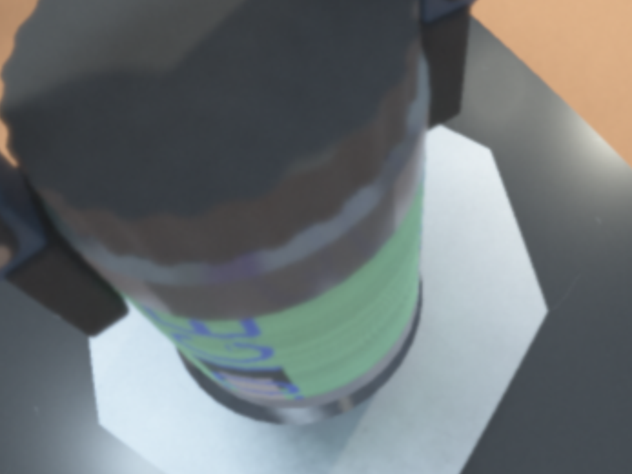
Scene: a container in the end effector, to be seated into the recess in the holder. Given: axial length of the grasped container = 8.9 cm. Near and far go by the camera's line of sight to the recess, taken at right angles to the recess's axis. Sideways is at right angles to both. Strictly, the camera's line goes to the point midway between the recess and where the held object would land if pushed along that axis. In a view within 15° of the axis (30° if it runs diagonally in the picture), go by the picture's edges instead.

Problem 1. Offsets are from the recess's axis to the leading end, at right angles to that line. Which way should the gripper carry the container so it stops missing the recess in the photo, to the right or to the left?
It should carry it to the left.
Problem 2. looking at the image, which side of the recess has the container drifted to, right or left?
right
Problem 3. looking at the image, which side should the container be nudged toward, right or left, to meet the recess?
left
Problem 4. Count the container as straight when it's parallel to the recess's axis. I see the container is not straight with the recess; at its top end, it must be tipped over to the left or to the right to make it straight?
It must be tipped to the left.
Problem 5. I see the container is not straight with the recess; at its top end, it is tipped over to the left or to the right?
It is tipped to the right.
